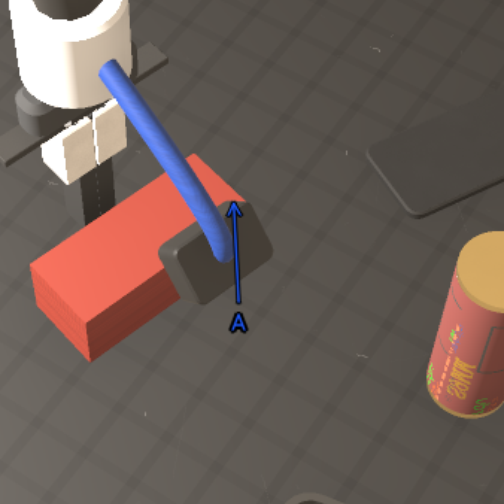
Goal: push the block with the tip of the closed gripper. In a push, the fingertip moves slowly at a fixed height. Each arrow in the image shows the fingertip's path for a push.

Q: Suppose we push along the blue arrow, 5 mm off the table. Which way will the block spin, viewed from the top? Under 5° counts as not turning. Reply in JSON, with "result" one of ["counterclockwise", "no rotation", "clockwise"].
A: {"result": "counterclockwise"}
